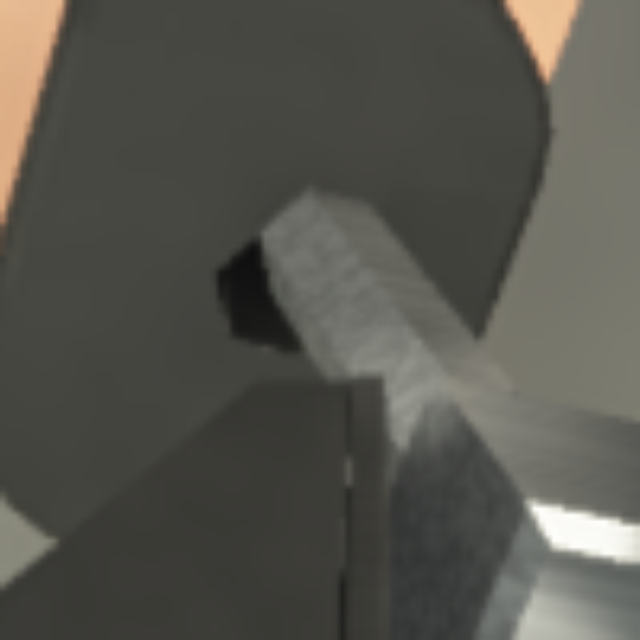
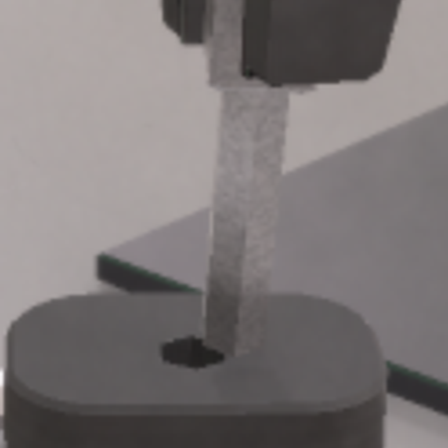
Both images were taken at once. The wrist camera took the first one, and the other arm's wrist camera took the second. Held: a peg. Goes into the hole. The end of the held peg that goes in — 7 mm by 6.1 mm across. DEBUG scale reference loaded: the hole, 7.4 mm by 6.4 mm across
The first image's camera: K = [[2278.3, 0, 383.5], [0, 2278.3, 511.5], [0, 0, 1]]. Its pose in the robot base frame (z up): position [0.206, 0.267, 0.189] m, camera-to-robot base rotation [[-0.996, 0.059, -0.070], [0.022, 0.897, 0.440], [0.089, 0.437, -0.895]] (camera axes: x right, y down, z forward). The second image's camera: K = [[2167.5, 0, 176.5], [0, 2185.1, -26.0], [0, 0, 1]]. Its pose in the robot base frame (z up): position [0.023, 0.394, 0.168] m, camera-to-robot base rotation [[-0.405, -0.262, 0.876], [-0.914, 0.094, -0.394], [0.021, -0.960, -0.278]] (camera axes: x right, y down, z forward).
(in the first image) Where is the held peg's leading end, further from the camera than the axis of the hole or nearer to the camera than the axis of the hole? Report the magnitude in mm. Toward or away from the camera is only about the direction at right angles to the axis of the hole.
3 mm nearer
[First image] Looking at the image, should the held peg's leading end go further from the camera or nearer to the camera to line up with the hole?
further
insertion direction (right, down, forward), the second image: [-0.02, 0.96, 0.28]
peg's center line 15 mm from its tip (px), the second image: [244, 206]
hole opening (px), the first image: [280, 293]
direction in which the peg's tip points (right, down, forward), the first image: [-0.27, -0.45, 0.85]
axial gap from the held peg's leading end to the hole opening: 2 mm
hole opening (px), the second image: [193, 351]
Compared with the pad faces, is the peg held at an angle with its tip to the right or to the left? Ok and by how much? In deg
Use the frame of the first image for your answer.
16 degrees left
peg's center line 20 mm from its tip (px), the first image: [426, 400]
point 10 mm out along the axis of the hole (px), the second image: [195, 258]
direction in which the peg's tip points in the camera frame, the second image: [-0.07, 0.89, 0.44]
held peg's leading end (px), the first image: [320, 249]
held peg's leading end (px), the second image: [232, 335]
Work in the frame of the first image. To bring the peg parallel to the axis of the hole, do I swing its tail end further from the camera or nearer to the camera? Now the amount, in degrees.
3 degrees nearer
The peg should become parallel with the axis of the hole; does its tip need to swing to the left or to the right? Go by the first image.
right
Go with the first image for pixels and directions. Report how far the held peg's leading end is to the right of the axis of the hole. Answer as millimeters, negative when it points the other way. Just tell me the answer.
+3
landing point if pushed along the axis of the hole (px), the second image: [231, 355]
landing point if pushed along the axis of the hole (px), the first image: [317, 235]
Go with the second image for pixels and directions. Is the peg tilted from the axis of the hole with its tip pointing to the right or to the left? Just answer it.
left
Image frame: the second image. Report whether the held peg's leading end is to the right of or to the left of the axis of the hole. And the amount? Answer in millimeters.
4 mm right
